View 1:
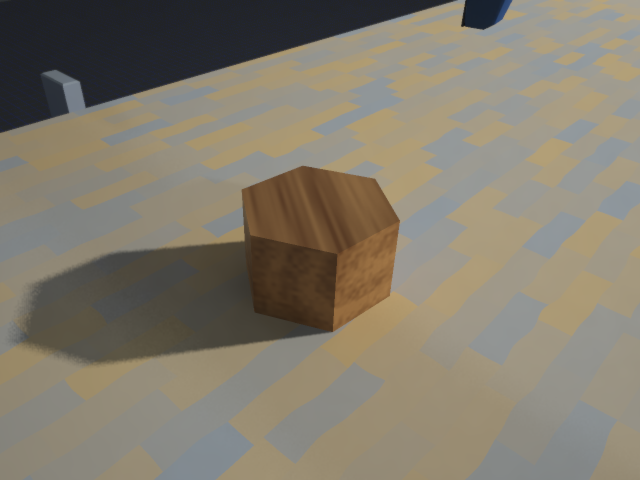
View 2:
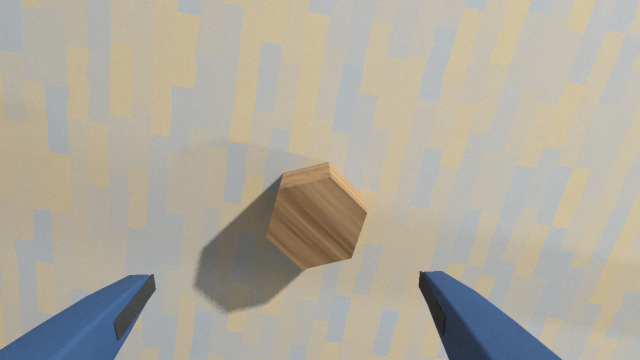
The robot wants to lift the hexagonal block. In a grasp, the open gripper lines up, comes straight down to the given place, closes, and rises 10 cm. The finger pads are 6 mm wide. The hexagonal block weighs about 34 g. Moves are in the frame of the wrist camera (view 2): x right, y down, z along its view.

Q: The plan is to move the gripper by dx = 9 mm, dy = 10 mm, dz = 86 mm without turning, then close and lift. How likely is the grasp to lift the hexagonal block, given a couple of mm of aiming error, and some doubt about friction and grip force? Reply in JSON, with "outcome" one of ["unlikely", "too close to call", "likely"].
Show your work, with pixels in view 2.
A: Open fingertips: (238, 257) and (394, 255)
Their height above the table: 11 mm
Way in: clear.
The fingers overlap it by 19 mm from their tips.
They only catch its edge, so the first finger pushes it aside.
Answer: {"outcome": "unlikely"}

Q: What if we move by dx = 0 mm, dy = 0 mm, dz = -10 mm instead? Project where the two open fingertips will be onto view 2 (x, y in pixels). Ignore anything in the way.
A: (140, 290) and (428, 287)

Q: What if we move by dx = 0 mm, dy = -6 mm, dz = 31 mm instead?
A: (187, 247) and (398, 245)

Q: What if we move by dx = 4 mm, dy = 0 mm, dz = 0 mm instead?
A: (167, 281) and (431, 278)

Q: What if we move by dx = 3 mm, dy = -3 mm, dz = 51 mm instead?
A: (209, 245) and (396, 243)

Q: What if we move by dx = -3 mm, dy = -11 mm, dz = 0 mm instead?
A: (145, 250) and (409, 247)

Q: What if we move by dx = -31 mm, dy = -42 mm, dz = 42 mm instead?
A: (130, 165) and (327, 163)

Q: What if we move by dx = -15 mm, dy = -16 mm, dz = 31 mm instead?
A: (153, 223) and (365, 221)
